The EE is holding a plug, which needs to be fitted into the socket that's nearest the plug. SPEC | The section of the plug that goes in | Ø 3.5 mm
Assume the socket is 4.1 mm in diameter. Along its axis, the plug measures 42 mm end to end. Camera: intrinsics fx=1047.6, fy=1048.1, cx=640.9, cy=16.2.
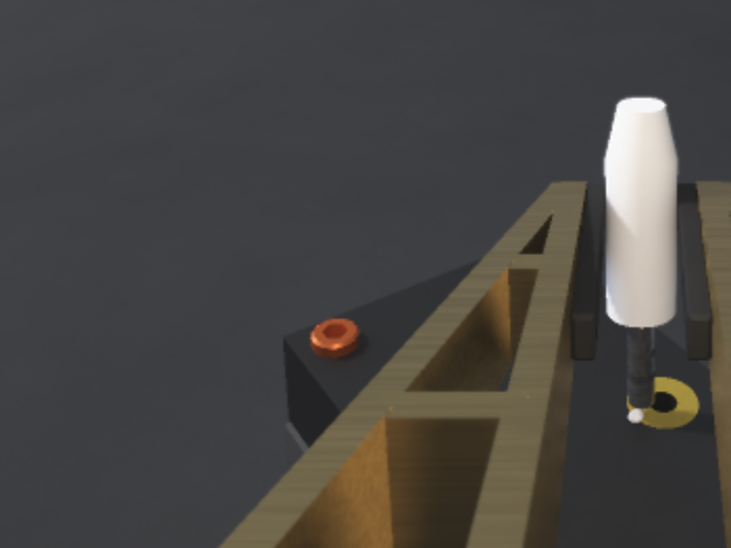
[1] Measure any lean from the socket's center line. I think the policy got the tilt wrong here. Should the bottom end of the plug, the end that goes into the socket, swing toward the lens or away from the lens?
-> away

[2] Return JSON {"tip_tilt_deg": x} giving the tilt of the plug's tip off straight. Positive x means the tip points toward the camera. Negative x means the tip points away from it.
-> {"tip_tilt_deg": 8}

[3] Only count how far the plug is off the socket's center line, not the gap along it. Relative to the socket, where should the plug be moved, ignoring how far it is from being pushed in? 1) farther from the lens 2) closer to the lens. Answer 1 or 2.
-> 1

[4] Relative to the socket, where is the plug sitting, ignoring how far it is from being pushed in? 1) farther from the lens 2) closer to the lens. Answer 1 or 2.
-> 2

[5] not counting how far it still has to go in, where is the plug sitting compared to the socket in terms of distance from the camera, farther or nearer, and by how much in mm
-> nearer, 2.8 mm

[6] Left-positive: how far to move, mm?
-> -2.8 mm

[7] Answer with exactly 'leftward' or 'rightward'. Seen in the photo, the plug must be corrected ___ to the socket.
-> rightward

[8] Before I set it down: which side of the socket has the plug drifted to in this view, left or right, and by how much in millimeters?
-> Left, 2.8 millimeters

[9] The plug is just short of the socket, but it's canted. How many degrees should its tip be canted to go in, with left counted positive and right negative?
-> +4°

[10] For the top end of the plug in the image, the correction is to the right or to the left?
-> right

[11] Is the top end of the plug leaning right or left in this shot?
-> Left.
